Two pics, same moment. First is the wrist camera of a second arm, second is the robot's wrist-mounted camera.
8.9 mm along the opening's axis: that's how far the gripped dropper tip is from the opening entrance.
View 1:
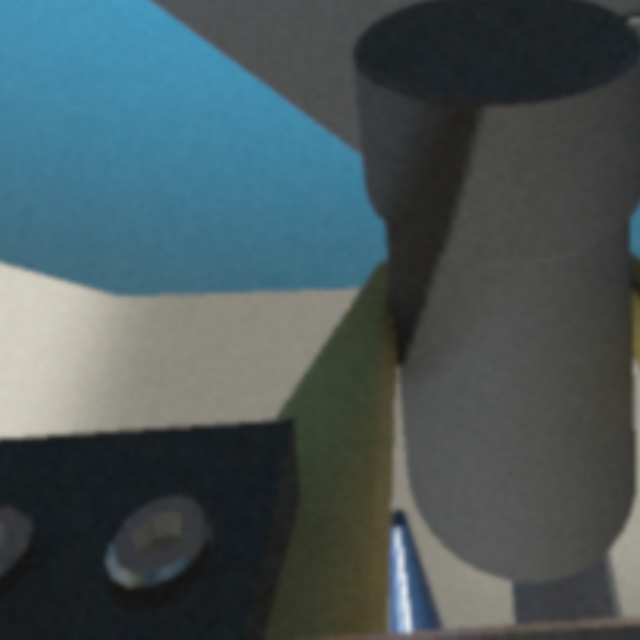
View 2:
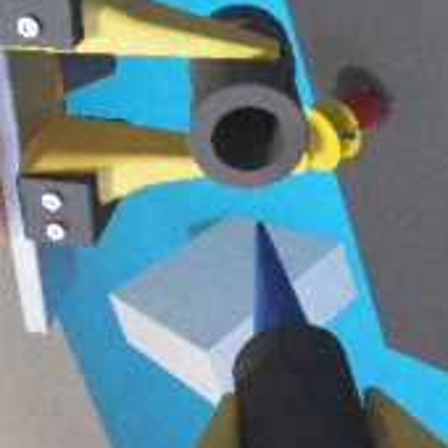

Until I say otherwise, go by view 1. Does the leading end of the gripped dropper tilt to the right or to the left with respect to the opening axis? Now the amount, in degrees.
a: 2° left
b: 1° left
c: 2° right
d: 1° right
a

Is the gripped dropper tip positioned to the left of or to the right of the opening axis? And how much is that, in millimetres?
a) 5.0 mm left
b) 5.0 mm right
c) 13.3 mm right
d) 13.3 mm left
d

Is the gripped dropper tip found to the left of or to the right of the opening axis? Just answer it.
Left

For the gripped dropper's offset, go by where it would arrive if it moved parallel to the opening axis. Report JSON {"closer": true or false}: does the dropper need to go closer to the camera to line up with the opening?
{"closer": true}

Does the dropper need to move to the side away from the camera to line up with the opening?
No

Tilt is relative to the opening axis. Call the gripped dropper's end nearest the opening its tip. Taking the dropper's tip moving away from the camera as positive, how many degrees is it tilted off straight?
-4°
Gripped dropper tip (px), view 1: (398, 518)
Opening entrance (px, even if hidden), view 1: (519, 456)
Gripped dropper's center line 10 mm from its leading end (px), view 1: (409, 587)
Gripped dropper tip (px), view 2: (259, 225)
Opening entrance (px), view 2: (248, 139)
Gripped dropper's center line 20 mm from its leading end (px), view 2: (276, 303)
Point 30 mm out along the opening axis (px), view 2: (258, 243)
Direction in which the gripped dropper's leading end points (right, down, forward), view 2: [-0.09, -0.37, 0.93]
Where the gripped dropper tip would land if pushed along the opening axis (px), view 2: (256, 197)
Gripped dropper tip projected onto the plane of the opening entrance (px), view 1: (392, 448)

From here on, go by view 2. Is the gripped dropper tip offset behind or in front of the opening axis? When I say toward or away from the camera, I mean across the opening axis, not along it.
Behind

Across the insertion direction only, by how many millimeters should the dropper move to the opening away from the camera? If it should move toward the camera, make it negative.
-13.4 mm
